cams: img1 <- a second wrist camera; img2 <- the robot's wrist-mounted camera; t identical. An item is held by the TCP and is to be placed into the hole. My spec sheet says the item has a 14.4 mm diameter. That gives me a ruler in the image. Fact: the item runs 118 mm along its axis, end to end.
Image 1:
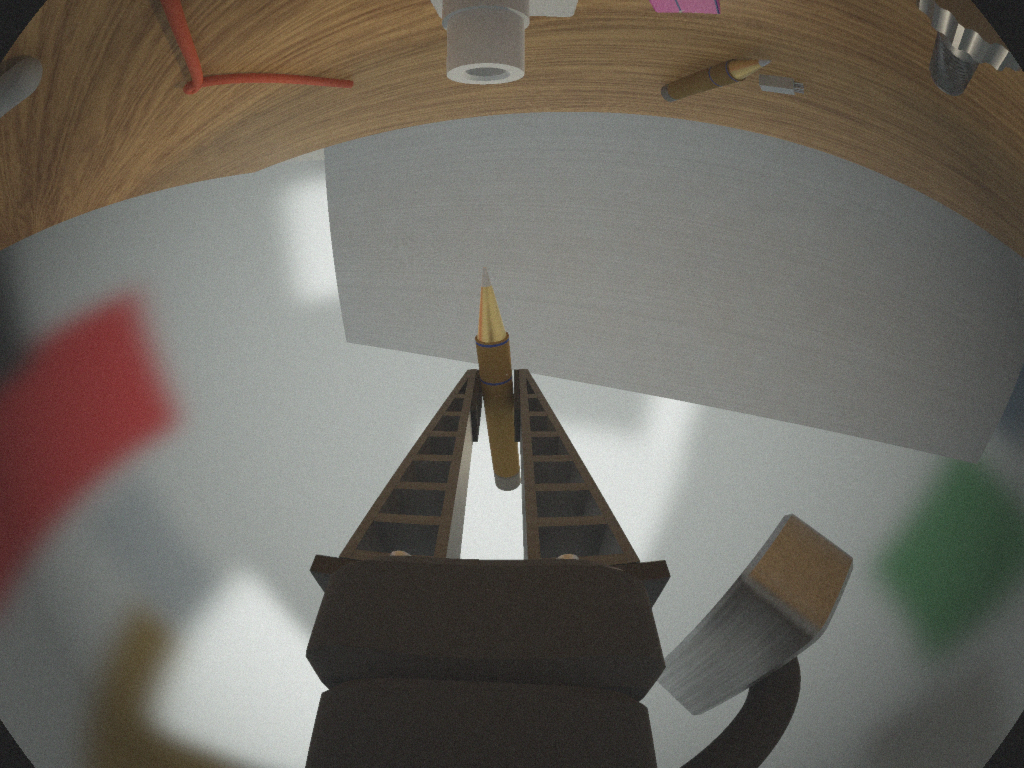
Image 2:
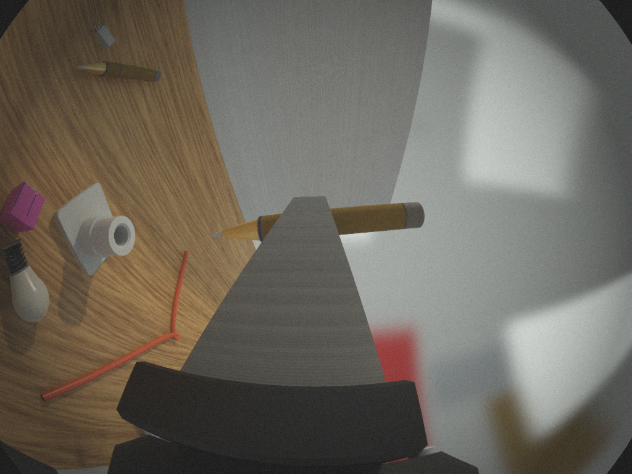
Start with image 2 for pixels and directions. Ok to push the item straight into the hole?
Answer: No. Swing the item's tail end 5 degrees toward the bottom of the picture, pivoting on its leading end. Move the item 1 mm toward the top of the picture. Then slide it straight in.
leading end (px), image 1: (484, 267)
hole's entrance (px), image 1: (485, 74)
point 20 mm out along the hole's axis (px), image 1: (485, 122)
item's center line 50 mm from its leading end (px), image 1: (496, 376)
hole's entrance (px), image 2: (122, 235)
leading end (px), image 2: (211, 235)
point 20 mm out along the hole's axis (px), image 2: (140, 235)
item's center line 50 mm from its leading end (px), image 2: (297, 225)
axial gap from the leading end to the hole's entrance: 78 mm
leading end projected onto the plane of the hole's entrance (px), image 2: (122, 237)
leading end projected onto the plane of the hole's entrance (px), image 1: (482, 73)
